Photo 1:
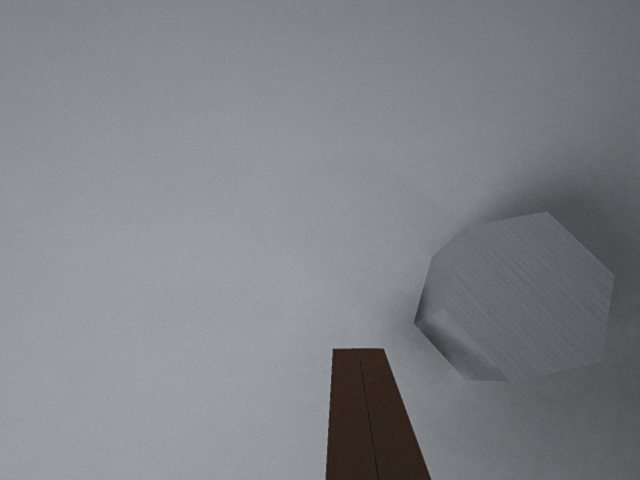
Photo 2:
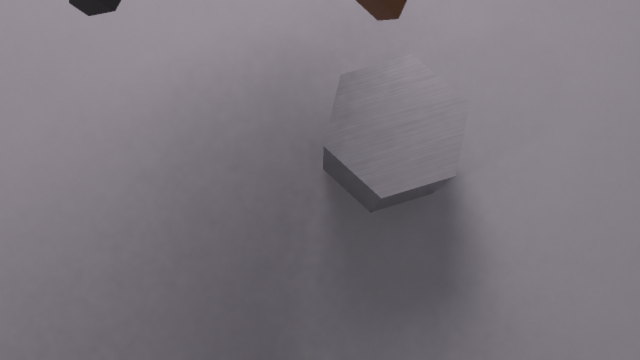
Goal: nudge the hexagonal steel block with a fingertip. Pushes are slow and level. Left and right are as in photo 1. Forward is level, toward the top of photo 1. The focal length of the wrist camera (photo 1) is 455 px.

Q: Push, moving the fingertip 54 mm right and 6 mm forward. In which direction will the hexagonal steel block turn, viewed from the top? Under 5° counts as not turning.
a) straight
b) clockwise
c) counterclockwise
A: c
